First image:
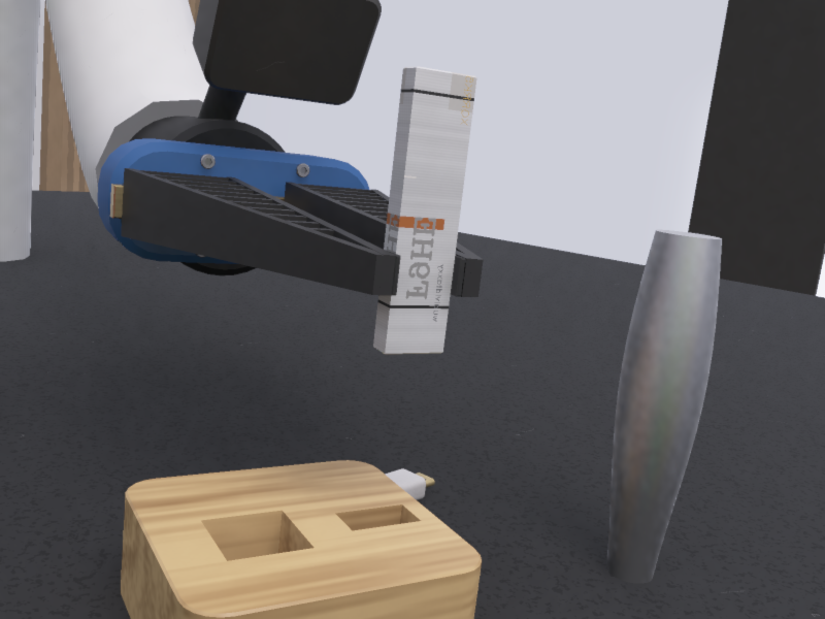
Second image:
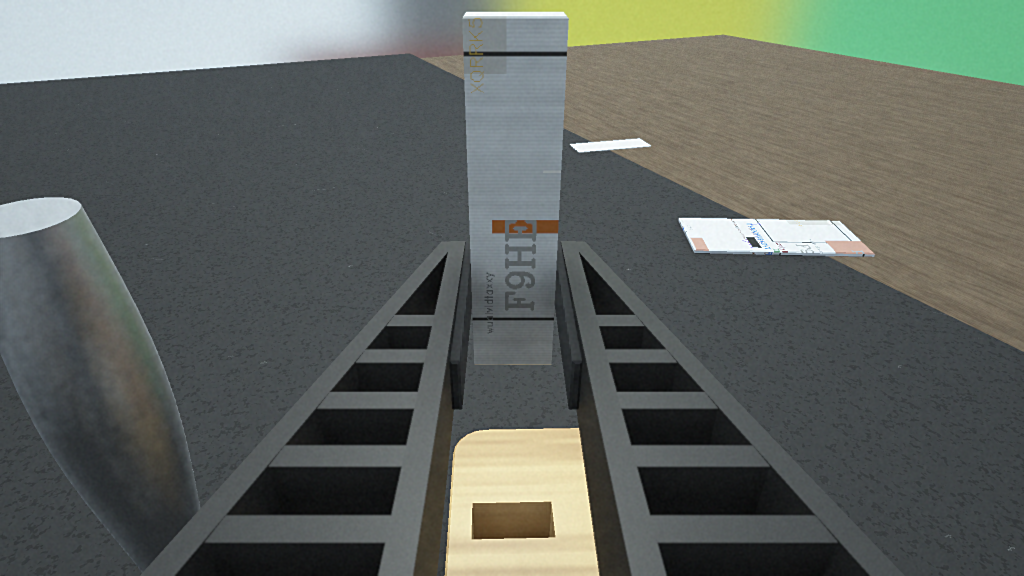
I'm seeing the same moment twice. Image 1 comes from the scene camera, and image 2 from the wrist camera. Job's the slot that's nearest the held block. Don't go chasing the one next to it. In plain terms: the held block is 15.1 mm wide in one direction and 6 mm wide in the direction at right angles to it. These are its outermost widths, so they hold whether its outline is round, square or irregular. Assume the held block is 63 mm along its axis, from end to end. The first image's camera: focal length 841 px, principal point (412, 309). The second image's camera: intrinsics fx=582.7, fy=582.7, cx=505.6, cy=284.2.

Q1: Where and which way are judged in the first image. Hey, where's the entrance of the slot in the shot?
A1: (378, 517)
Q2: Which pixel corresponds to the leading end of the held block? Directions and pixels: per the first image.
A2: (408, 350)
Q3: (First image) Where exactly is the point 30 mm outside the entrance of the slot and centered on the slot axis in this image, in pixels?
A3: (391, 400)
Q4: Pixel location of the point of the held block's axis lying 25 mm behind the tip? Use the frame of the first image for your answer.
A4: (420, 243)
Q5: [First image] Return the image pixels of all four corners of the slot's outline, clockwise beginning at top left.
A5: (335, 513), (402, 504), (421, 520), (352, 530)
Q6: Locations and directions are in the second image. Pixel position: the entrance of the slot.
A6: (512, 519)
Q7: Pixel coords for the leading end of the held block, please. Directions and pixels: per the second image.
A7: (512, 356)
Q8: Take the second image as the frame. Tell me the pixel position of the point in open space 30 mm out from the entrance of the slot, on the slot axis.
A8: (513, 423)
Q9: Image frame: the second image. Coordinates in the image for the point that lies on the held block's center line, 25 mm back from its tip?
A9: (513, 244)
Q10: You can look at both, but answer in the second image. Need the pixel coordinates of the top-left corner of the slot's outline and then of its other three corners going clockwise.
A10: (472, 503), (551, 501), (555, 537), (471, 539)
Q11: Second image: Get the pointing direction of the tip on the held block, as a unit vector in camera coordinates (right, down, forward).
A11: [0.00, 0.86, 0.51]
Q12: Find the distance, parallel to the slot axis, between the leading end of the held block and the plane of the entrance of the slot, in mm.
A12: 43.5 mm
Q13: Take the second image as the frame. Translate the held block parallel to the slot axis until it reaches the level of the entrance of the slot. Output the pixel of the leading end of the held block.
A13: (511, 502)
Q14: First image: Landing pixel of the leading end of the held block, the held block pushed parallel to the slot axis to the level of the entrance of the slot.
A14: (387, 525)
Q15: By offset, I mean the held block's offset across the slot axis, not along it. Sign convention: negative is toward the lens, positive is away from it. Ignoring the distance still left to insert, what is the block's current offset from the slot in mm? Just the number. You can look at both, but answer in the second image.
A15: 4.9
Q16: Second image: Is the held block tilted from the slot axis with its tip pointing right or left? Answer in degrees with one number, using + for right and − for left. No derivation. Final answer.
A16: 0.0
